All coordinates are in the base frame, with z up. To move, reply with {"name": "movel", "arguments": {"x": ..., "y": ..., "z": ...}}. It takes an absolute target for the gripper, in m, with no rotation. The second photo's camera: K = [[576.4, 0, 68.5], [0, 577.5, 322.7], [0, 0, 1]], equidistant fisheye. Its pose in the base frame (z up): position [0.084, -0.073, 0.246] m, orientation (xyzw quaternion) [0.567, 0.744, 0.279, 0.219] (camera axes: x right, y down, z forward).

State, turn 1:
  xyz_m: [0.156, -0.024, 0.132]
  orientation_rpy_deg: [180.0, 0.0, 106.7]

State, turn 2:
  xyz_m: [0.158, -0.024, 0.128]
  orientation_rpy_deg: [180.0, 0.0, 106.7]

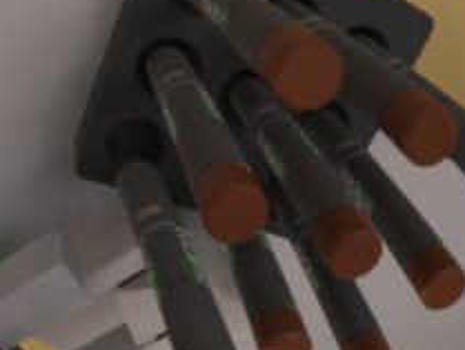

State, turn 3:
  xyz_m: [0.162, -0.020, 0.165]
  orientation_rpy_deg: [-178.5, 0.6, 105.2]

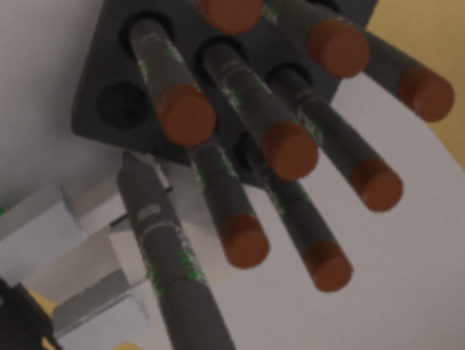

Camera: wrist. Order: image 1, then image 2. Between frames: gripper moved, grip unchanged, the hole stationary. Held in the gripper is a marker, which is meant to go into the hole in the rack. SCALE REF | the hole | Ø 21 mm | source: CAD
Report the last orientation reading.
[-178.5, 0.6, 105.2]
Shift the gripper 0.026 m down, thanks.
{"name": "movel", "arguments": {"x": 0.162, "y": -0.020, "z": 0.139}}
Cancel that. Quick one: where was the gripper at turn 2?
[0.158, -0.024, 0.128]
